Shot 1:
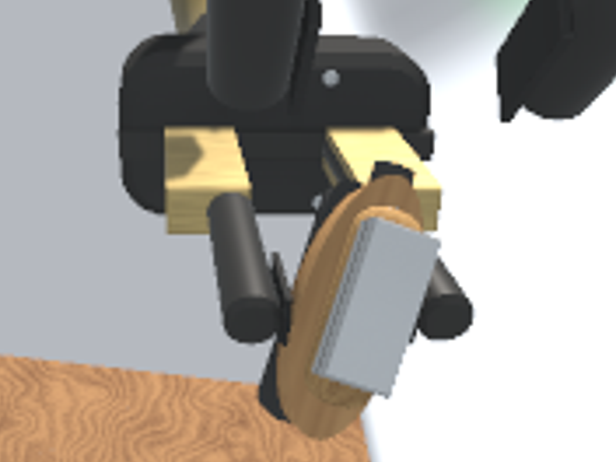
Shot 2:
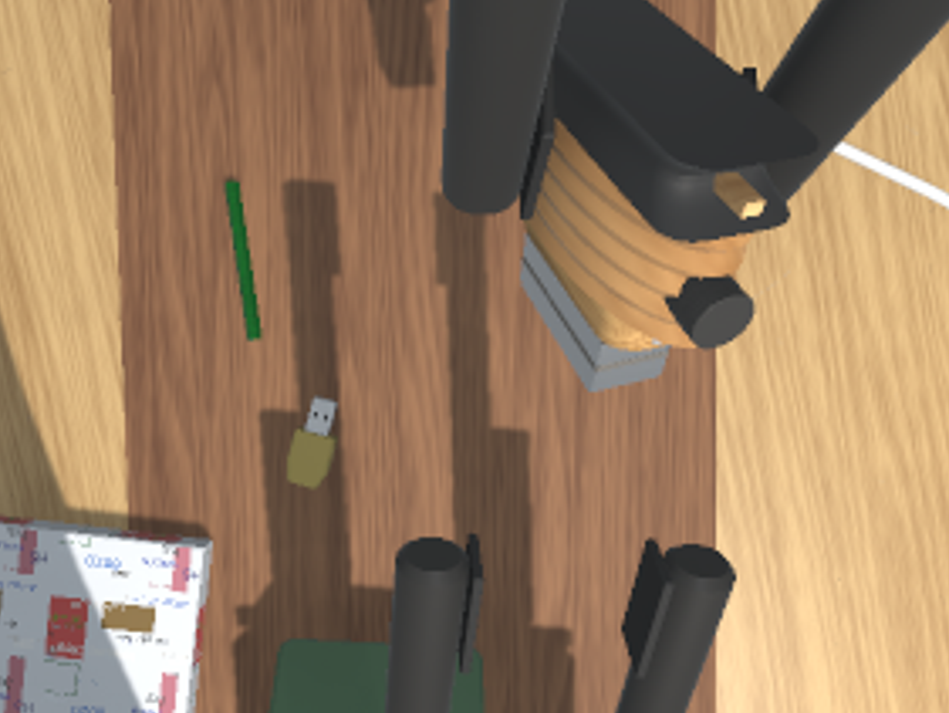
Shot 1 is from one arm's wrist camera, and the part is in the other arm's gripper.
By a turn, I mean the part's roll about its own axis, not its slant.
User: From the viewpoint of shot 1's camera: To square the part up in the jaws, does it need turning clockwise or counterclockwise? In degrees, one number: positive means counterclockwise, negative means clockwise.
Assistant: 19
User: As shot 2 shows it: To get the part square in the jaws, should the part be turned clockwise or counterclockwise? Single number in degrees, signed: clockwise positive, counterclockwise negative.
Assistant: 19
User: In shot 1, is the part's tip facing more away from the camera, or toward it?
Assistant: Toward
